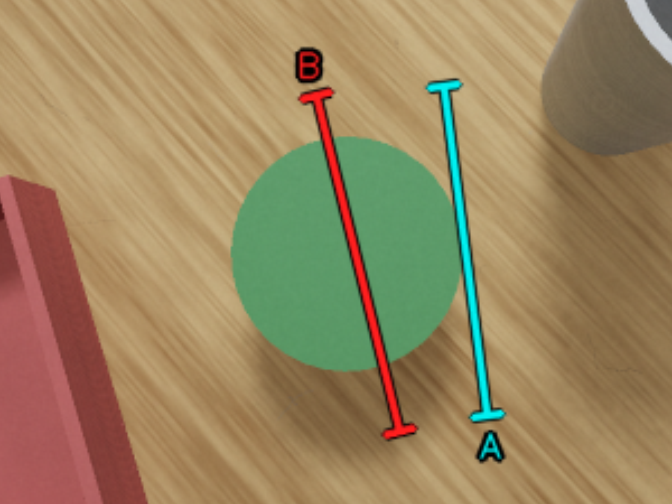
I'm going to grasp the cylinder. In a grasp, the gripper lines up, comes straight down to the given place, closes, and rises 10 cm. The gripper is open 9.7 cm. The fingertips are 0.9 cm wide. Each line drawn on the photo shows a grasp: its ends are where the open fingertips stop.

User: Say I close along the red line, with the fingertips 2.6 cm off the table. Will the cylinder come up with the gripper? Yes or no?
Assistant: Yes
